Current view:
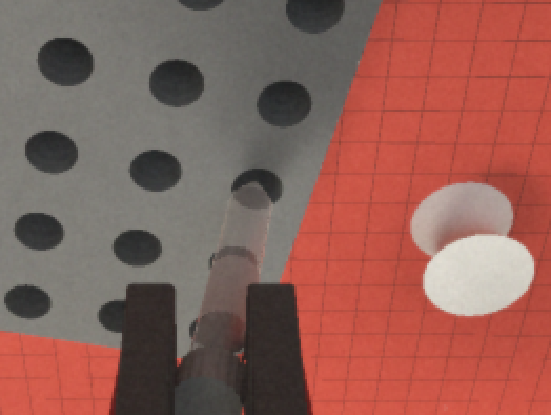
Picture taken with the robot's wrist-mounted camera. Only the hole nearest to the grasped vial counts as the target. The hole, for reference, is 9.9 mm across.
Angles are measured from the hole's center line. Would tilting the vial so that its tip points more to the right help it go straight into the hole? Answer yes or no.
no
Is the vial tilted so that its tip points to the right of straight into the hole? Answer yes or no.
yes
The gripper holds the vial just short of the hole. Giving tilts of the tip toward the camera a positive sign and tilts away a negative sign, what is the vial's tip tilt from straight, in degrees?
-9°
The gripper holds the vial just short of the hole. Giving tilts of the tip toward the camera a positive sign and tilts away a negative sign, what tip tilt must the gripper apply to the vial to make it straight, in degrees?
+9°
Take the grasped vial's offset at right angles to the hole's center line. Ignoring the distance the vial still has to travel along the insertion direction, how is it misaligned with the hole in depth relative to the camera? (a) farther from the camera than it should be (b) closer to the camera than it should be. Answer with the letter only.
b
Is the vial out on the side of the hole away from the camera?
No
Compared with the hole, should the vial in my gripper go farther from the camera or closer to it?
It should go farther from the camera.
